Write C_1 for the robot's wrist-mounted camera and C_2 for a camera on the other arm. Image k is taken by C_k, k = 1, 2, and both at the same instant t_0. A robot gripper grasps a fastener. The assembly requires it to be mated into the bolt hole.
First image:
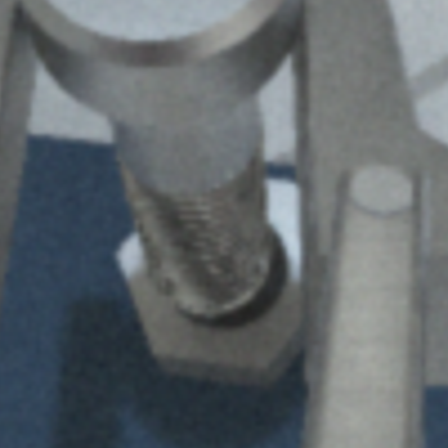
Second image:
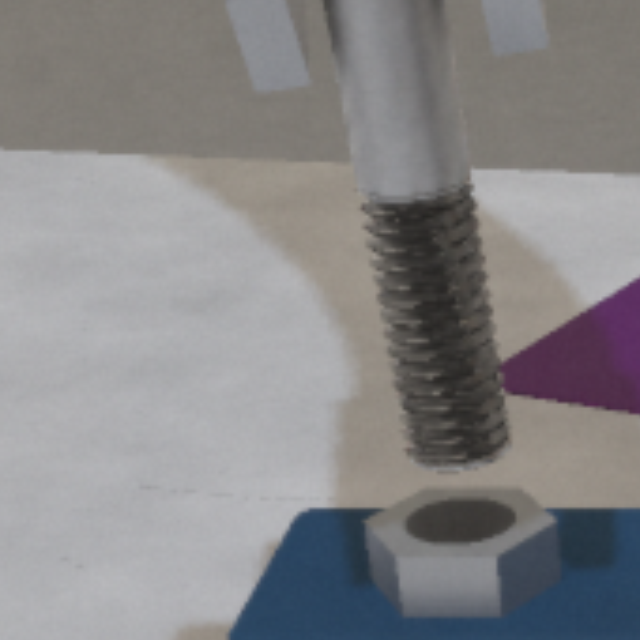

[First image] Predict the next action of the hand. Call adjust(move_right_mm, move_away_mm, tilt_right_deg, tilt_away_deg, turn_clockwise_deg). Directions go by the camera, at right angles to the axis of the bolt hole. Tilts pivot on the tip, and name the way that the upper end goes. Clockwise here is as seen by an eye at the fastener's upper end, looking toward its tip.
adjust(1.5, 1.2, -4, -1, 0)
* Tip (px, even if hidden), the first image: (208, 255)
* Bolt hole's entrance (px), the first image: (225, 267)
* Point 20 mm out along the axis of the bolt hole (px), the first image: (208, 217)
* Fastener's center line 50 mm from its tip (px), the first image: (179, 83)
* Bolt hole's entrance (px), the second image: (460, 520)
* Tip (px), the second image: (460, 450)
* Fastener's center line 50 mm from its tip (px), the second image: (401, 104)
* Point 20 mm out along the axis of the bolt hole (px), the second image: (446, 393)
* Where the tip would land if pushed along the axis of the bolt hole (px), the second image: (467, 515)
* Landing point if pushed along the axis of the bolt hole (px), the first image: (217, 279)
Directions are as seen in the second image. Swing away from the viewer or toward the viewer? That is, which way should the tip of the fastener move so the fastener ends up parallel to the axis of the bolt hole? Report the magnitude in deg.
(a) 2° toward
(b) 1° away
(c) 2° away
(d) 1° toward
a
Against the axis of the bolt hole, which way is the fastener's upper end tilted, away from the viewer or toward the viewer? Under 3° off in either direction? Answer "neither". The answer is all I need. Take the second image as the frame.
neither
